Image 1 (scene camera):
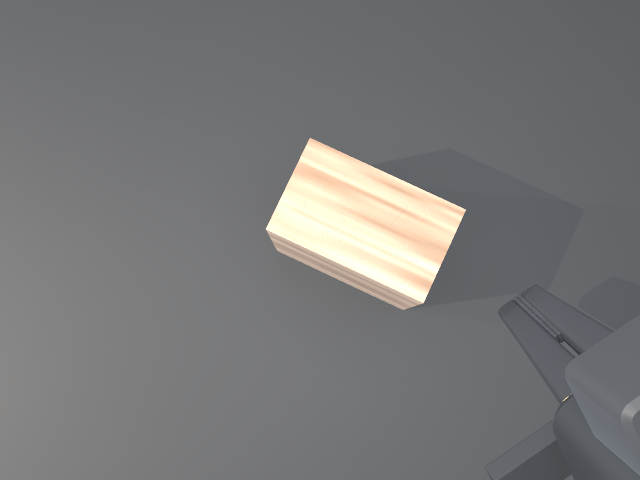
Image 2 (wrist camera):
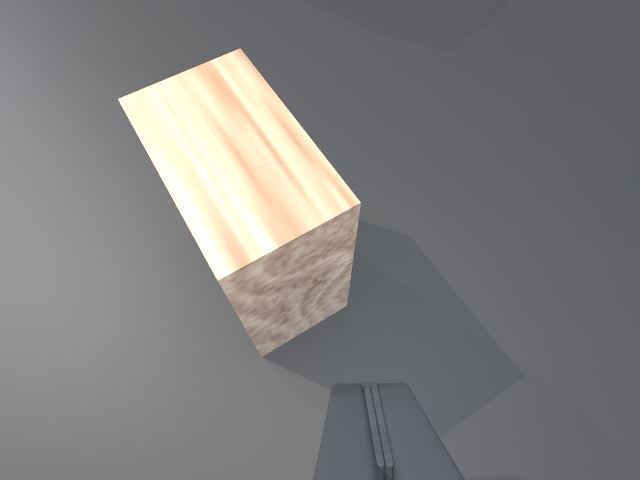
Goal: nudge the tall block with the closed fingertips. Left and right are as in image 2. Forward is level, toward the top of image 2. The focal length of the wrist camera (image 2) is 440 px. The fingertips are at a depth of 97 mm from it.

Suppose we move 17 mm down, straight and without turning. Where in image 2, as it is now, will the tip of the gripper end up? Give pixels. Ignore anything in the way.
[363, 401]

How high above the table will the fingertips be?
31 mm

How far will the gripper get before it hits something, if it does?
All the way

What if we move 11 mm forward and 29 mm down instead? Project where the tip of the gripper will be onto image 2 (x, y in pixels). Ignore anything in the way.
[358, 367]
